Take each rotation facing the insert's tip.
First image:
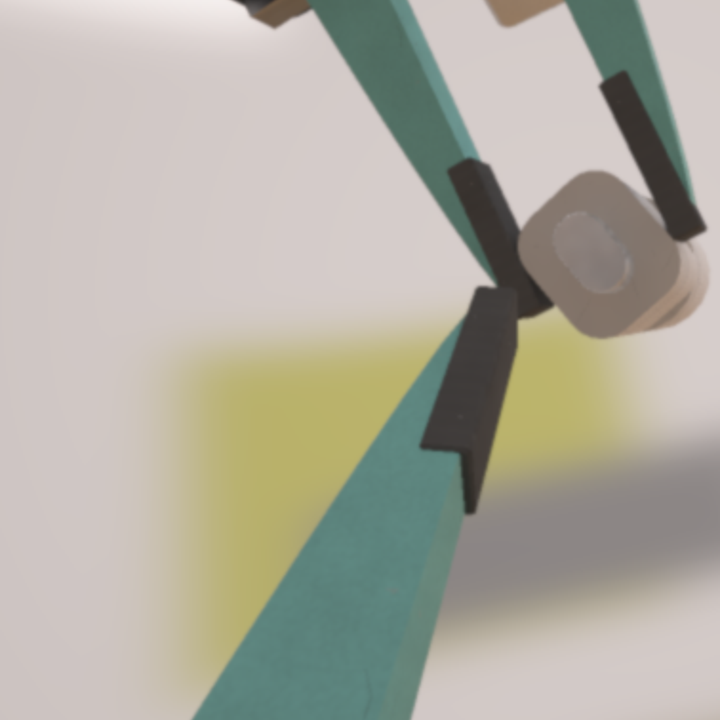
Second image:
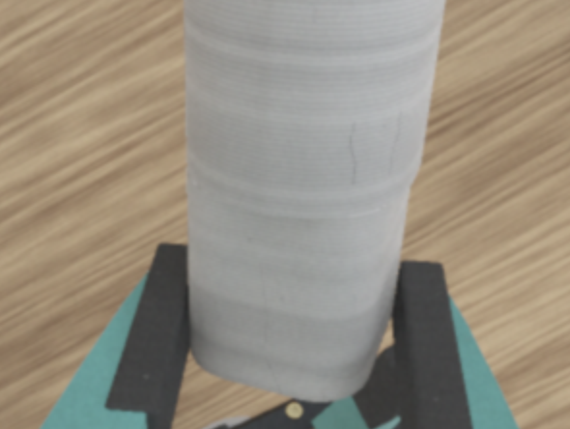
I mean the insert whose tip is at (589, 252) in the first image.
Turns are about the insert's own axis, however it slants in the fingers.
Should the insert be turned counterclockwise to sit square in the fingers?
No

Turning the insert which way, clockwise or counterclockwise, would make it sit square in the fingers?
Clockwise
